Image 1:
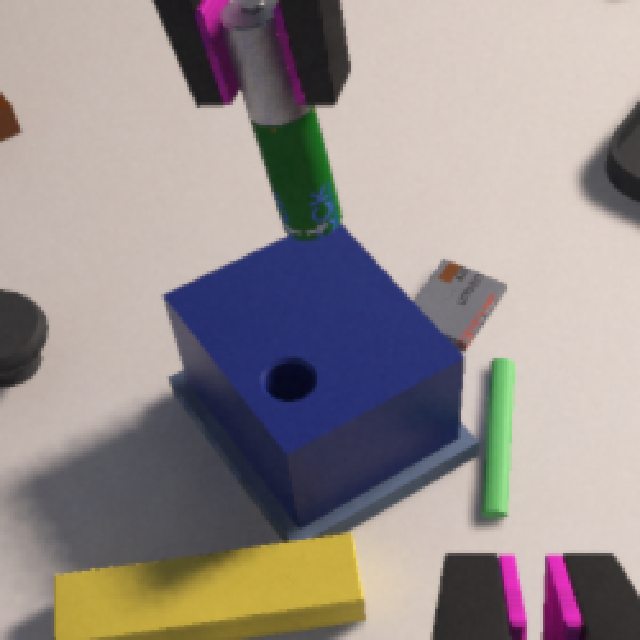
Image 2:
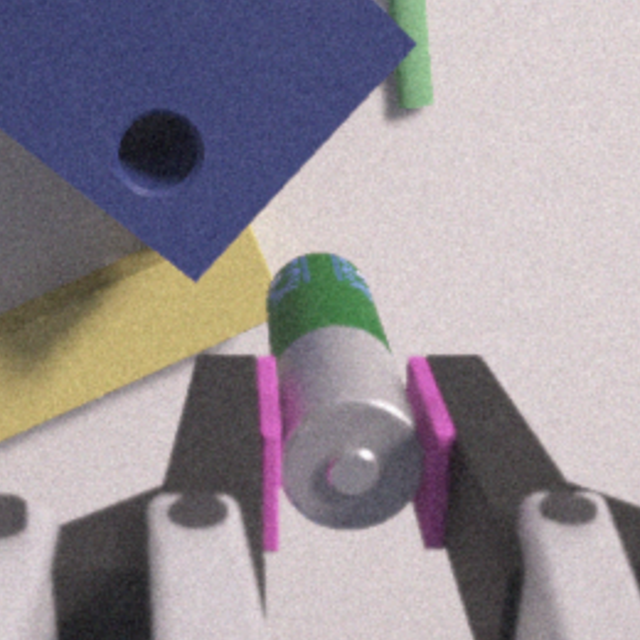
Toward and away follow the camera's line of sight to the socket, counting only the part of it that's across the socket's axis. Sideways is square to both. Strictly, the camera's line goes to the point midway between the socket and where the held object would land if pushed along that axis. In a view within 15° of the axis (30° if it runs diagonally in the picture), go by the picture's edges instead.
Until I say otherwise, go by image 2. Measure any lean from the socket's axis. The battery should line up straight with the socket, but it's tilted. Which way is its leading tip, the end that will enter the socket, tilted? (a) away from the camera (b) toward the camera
a
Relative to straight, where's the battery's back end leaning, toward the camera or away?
It's leaning toward the camera.
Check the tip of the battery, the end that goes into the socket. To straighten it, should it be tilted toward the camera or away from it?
Toward the camera
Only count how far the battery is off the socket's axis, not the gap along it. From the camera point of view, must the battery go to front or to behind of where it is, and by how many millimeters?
To front, 10 mm
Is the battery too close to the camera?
No.
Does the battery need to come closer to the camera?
Yes.
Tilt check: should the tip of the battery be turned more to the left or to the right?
left
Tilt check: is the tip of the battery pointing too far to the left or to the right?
right
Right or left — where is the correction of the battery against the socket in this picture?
Left
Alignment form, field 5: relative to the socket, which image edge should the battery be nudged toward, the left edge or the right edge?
Left edge
